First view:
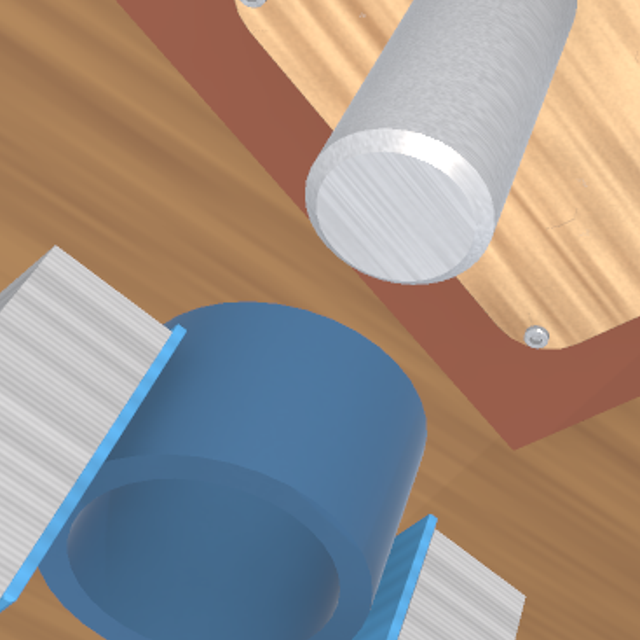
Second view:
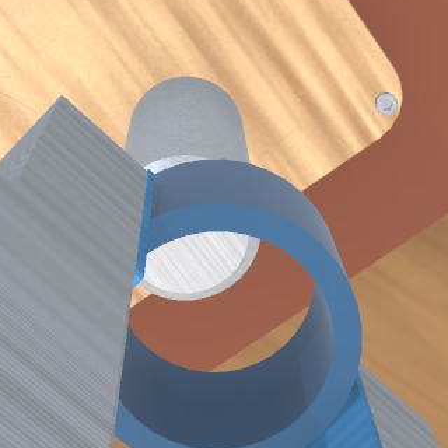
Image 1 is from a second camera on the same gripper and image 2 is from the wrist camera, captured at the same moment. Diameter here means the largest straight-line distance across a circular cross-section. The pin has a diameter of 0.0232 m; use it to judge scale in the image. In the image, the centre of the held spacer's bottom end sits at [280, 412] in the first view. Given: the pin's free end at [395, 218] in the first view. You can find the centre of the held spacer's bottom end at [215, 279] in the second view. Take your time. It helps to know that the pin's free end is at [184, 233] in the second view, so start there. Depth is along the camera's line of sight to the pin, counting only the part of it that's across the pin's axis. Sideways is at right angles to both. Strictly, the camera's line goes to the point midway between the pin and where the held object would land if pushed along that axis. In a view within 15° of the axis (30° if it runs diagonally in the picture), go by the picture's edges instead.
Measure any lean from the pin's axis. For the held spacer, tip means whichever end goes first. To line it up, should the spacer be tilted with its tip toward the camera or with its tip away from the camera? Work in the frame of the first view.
Tilt it 2.0° with its tip away from the camera.
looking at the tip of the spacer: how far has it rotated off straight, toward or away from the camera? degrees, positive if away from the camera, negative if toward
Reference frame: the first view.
-2.0°
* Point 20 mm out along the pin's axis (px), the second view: [184, 282]
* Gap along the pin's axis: 30.2 mm
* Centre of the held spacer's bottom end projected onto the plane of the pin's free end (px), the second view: [210, 205]
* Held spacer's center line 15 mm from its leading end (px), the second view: [216, 323]
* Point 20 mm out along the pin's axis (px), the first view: [345, 321]
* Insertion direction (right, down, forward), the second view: [-0.02, -0.26, 0.96]
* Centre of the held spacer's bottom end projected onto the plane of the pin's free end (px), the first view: [365, 244]
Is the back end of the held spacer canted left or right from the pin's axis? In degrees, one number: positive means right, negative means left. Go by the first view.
1.3
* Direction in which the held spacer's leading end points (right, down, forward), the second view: [-0.01, -0.22, 0.97]
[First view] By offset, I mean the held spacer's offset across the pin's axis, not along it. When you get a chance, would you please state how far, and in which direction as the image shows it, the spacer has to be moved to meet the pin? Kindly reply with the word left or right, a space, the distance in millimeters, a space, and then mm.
right 1.9 mm
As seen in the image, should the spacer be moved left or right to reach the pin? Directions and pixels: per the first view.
Right
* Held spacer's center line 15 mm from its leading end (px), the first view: [227, 523]
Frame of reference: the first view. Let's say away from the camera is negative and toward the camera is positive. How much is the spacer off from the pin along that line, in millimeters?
-5.6 mm
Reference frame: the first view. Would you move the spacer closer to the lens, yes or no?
Yes
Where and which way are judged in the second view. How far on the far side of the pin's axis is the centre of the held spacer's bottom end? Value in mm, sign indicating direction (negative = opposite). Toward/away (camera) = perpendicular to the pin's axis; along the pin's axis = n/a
-4.3
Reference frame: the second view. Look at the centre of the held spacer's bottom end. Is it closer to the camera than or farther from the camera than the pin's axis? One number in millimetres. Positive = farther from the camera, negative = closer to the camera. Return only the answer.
-4.3
